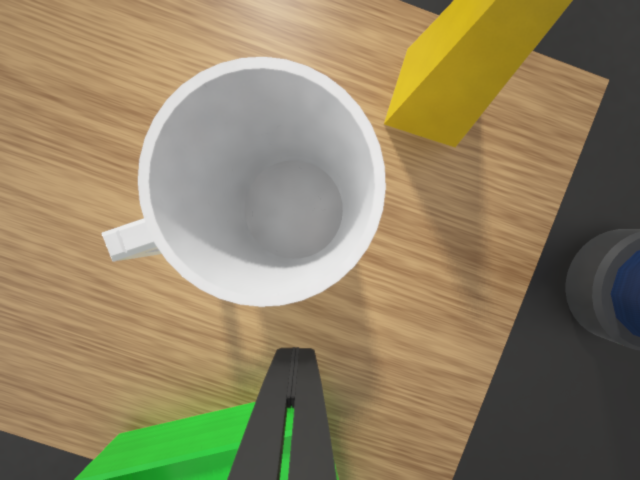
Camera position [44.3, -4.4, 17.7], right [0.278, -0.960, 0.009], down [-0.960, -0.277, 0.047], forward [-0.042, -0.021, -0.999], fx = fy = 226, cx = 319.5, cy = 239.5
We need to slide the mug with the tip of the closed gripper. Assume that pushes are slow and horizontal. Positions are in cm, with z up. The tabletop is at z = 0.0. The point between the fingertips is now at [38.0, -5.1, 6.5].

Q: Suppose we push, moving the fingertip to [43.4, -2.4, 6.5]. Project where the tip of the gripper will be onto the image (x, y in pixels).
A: [275, 235]

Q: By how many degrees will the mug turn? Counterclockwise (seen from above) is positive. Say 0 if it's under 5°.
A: 0

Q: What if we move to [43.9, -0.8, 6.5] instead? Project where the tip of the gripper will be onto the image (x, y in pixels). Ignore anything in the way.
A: [246, 216]

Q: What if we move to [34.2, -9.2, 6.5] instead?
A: [353, 441]
